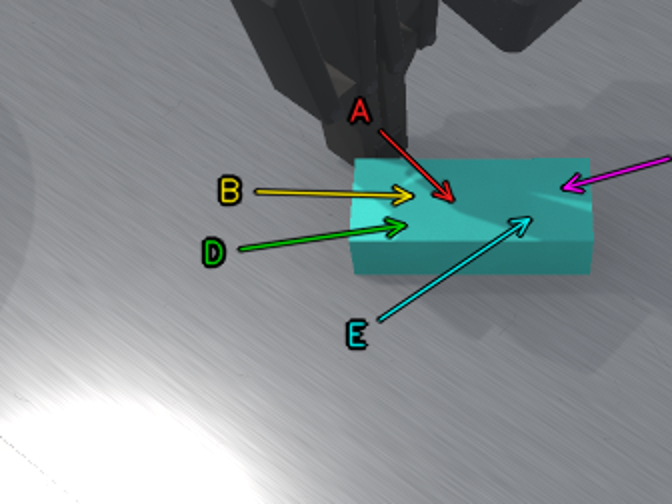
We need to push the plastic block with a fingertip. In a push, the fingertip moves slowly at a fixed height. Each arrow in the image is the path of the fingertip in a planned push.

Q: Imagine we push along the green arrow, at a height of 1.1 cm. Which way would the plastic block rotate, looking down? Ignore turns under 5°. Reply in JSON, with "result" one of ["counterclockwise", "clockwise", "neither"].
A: {"result": "neither"}
